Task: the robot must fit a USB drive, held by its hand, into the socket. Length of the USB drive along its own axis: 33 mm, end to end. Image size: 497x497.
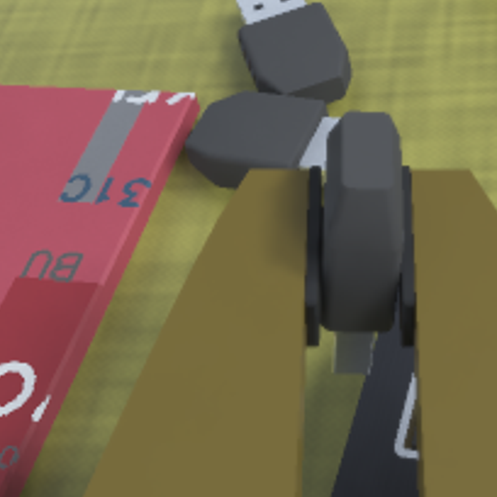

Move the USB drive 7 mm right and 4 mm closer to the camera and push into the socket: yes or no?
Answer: No. Tilt the USB drive's upper end 11° left and 5° farther from the camera, pivoting on its lower end. Roll it 14° clockwise, as seen from its upper end. Then make that move, and slide it straight in.
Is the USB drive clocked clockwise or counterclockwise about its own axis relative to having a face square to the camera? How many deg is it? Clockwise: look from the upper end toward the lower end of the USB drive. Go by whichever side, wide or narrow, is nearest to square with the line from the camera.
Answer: 4° counterclockwise
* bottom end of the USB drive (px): (351, 332)
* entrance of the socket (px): (430, 409)
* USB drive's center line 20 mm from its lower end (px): (360, 229)
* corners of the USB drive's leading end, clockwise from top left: (334, 292), (369, 293), (370, 375), (332, 374)
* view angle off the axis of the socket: 35°
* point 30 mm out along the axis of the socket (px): (398, 252)
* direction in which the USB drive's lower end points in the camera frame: [-0.05, 0.73, 0.68]
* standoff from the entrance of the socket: 13 mm
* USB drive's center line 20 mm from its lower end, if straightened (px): (323, 222)
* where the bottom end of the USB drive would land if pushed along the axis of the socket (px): (367, 396)
